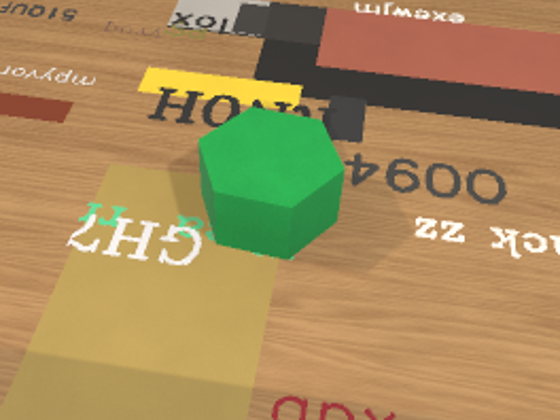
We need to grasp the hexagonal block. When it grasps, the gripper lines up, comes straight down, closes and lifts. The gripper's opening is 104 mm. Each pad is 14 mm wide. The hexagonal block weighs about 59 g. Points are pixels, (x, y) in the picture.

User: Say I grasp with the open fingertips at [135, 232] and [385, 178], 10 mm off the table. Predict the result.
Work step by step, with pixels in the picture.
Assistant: Way in: clear.
The fingers overlap it by 19 mm from their tips.
Width at the pads: 50 mm
Once gripped, the pads press on it head-on.
Weight: about 59 g
Center of mass: [269, 181], 8 mm horizontally from the middle of where it's gripped
The pads can hold that.
Answer: It's held firmly, and lifts cleanly.
